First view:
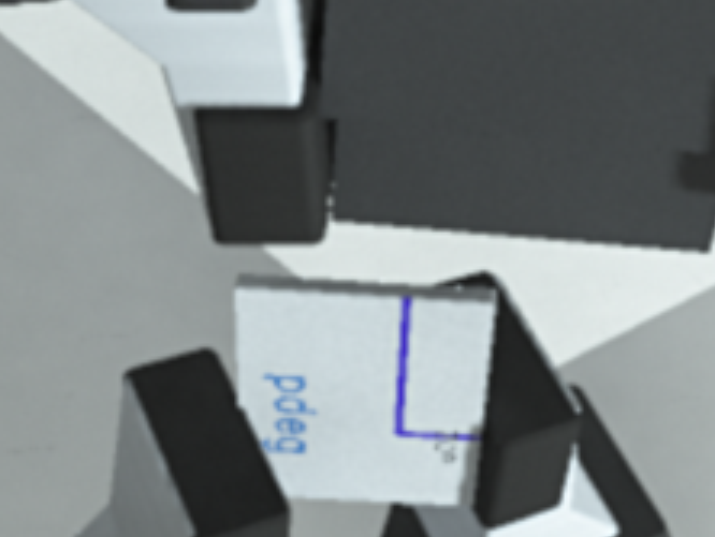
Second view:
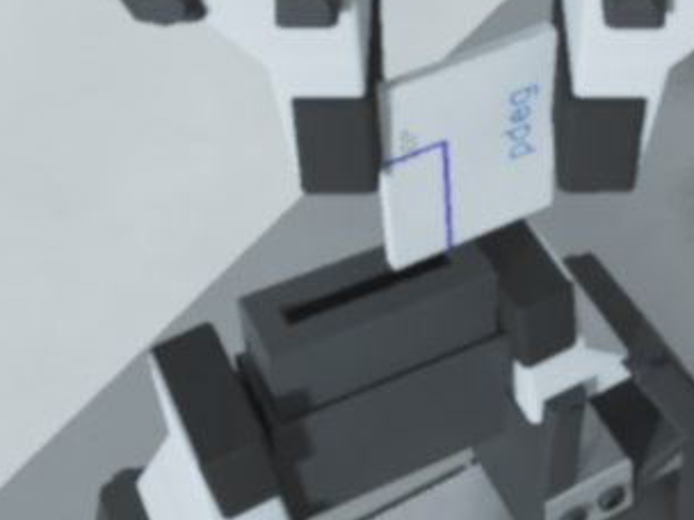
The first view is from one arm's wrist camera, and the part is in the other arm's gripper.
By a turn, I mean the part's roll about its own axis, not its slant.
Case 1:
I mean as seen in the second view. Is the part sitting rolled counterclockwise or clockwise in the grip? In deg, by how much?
Counterclockwise, 27 degrees
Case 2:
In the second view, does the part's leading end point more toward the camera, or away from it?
Away
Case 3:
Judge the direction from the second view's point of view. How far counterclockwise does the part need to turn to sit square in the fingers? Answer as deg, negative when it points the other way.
-27
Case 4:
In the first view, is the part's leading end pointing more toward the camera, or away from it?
Toward
